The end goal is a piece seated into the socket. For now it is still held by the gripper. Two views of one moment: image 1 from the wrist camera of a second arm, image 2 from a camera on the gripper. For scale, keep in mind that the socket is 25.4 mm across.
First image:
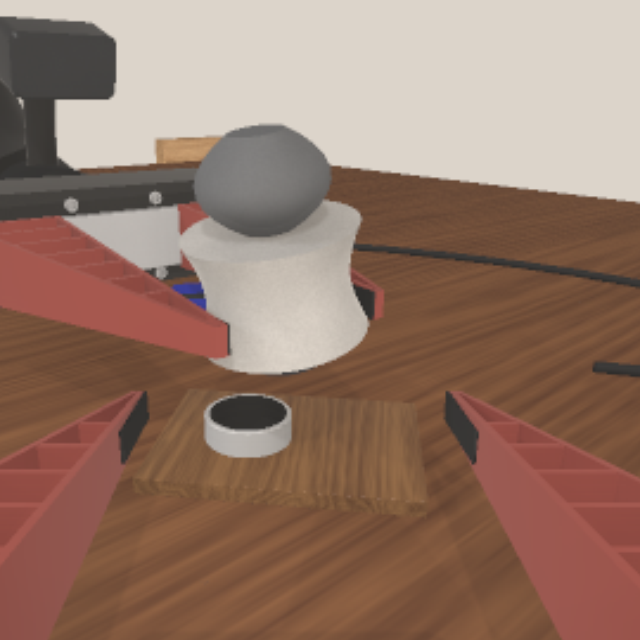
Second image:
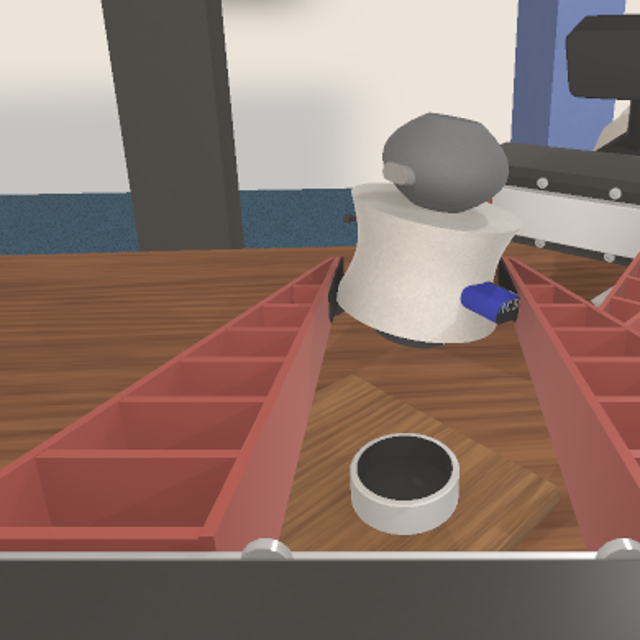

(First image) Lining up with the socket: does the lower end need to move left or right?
left
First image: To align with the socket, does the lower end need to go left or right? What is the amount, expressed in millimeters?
left, 11.9 mm
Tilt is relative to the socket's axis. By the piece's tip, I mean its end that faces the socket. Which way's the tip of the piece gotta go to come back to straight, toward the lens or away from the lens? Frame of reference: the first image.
Toward
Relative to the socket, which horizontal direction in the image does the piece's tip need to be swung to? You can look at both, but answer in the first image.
Left
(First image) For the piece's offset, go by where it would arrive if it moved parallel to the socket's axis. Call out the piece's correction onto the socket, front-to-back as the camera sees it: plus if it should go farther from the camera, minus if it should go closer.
+20.1 mm
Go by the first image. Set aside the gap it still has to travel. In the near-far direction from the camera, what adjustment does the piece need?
Move it farther from the camera.
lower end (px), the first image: (287, 354)
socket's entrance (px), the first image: (248, 412)
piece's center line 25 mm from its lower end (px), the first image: (275, 271)
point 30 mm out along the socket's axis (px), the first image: (247, 325)
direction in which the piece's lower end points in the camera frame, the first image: [0.13, 0.85, 0.52]
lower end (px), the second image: (411, 328)
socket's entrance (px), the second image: (404, 465)
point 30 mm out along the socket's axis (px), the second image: (404, 365)
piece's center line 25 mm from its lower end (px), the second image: (428, 246)
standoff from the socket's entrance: 28.5 mm
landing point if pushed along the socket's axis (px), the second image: (411, 413)
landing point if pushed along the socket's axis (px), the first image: (286, 442)
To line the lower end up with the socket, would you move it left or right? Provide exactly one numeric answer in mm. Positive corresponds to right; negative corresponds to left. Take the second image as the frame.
-1.8
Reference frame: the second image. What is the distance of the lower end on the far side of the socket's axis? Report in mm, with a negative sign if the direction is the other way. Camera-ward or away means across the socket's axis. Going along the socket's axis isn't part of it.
+23.3
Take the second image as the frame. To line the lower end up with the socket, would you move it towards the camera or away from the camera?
towards
